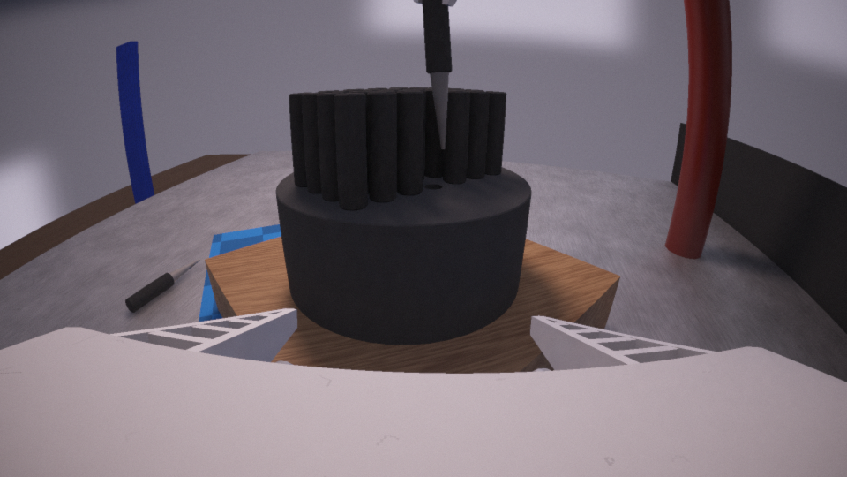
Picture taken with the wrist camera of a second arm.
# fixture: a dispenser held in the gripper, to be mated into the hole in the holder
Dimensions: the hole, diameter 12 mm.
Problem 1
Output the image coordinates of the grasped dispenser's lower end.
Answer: [443, 149]

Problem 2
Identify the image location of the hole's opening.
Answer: [433, 186]

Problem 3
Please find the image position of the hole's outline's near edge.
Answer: [432, 189]

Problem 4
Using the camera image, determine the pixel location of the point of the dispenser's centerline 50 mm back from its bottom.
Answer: [439, 67]

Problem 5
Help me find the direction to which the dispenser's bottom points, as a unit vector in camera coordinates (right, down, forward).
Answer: [0.06, 0.93, 0.35]

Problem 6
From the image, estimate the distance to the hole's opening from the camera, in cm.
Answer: 24.0 cm

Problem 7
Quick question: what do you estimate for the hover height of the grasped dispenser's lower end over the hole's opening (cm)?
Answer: 2.4 cm

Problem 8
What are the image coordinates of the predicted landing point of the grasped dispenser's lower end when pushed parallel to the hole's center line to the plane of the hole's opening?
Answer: [441, 186]

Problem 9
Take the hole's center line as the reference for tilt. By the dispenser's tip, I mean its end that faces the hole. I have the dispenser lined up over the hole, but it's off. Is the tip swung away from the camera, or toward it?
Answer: Toward the camera.

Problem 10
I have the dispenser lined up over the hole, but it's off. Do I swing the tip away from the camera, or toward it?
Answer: Away from the camera.

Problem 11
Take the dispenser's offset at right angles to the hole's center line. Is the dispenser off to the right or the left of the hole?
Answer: It's off to the right.

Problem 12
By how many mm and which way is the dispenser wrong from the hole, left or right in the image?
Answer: 5 mm right

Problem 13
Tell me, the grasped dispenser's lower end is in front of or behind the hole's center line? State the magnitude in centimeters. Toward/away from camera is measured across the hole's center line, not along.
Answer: Can't tell exactly from this view: somewhere between 0.7 cm in front and 0.3 cm behind. A closer look or another angle would help.

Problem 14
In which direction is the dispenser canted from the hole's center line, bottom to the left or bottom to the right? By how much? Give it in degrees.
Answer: Right, 4 deg

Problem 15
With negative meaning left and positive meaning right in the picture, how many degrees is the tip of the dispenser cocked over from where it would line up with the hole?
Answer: 4°
